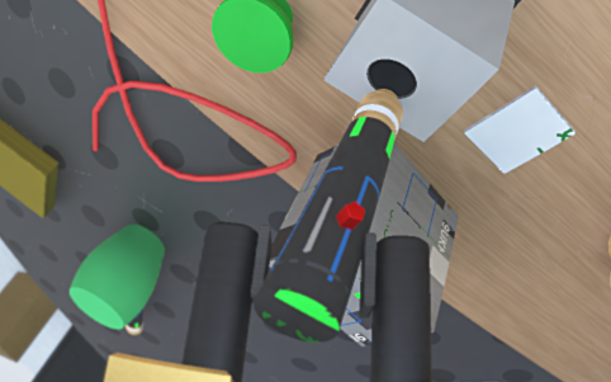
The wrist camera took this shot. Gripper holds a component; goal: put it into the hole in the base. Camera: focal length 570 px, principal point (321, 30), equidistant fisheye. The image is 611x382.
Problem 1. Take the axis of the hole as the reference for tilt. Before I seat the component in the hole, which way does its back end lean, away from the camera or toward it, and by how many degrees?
Toward the camera, by 11 degrees.
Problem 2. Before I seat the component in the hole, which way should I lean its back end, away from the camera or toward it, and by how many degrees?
Away from the camera, by 11 degrees.
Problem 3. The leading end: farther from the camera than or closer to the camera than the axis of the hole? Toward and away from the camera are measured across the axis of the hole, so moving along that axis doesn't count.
farther
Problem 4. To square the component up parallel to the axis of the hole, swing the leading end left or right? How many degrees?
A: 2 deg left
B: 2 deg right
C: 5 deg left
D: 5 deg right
B
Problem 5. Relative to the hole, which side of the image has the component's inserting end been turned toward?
Left
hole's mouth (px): (391, 79)
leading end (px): (384, 100)
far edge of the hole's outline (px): (384, 94)
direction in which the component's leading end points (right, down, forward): [0.31, -0.46, 0.83]
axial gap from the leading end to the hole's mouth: 5.8 mm
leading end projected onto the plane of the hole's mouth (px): (391, 86)
